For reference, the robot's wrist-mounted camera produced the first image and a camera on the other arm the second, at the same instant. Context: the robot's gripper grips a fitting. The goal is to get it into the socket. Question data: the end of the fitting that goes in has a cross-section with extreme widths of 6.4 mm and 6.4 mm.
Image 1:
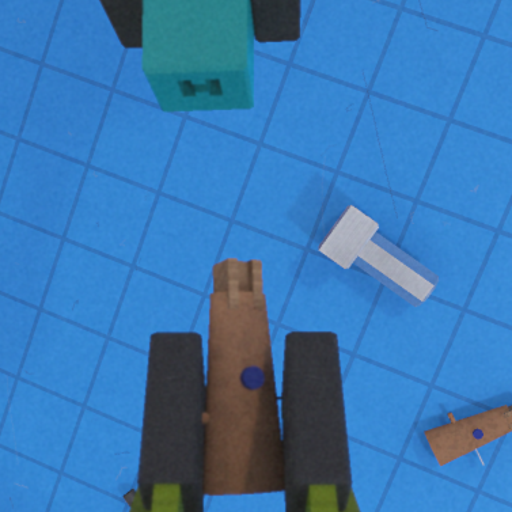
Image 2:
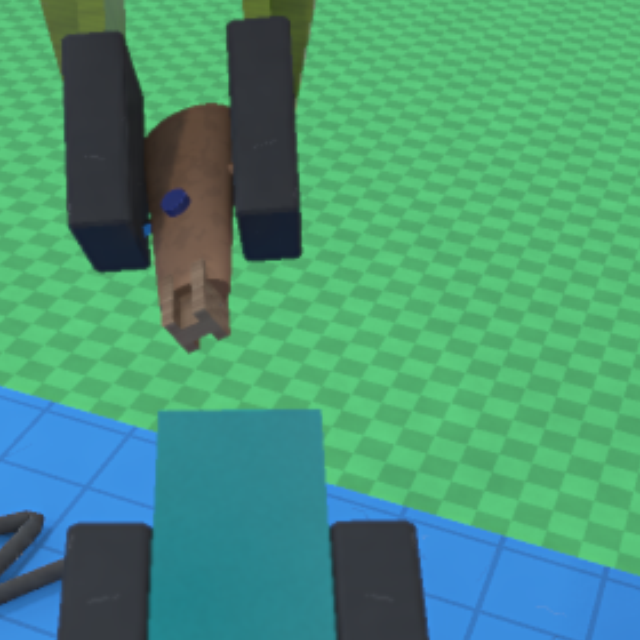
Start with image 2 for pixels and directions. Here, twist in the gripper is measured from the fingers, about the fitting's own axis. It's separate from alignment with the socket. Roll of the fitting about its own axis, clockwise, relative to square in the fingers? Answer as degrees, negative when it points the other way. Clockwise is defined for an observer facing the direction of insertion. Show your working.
Across its tip, its midline runs from (174, 341) to (217, 321)
Square in the fingers, that would run from (171, 333) to (221, 329)
So it's rolled about 26° clockwise
Final answer: 26
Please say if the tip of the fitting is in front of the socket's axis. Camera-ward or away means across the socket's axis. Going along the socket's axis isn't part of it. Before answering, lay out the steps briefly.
Image 2: tip at (196, 331), socket at (238, 449)
Image 1: tip at (236, 262), socket at (200, 88)
Let g be the gap along the axis, d the offset away from image 2's camera, and s the offset to the right in image 2
s ≈ -5.0 mm
In image 2 it looks 15.0 mm out along the axis: 0.77 g - 0.64 d - 0.01 s = 15.0
In image 1 it looks 29.2 mm out along the axis: 0.92 g + 0.38 d + 0.06 s = 29.2
Solving: g = 27.9 mm, d = 10.2 mm
Final answer: No
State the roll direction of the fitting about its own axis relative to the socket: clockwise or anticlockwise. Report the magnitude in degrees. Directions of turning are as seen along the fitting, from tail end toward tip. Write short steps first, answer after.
Across its tip, its midline runs from (174, 341) to (217, 321)
Matched to the socket, that would run from (171, 332) to (221, 330)
So it's rolled about 30° clockwise
Final answer: 30° clockwise
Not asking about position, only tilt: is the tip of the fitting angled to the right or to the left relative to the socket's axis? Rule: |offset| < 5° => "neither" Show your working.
Tip at (196, 331)
30 mm back along its center line: (190, 175)
If it were straight, that would be at (199, 180)
The difference has a component of 8.3 px to the left
At about 7.09 px/mm, that's 8.3 / 7.09 = 1.2 mm
Its tail end leans asin(1.2 / 30) = 2° that way, so its tip points to the right
Final answer: neither
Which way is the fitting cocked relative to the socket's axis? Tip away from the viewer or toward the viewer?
Away
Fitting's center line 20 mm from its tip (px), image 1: (241, 378)
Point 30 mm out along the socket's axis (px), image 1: (199, 265)
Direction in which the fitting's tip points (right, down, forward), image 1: [-0.03, -0.99, 0.17]
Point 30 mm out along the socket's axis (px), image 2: (237, 260)
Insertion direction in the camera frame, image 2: [-0.02, 0.77, -0.63]
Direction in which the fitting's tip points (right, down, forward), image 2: [0.02, 0.79, -0.61]
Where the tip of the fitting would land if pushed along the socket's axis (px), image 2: (192, 506)
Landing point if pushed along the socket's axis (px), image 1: (236, 108)
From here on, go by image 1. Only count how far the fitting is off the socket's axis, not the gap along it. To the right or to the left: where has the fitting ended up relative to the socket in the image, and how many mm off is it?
To the right, 6.3 mm
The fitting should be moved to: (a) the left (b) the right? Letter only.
a
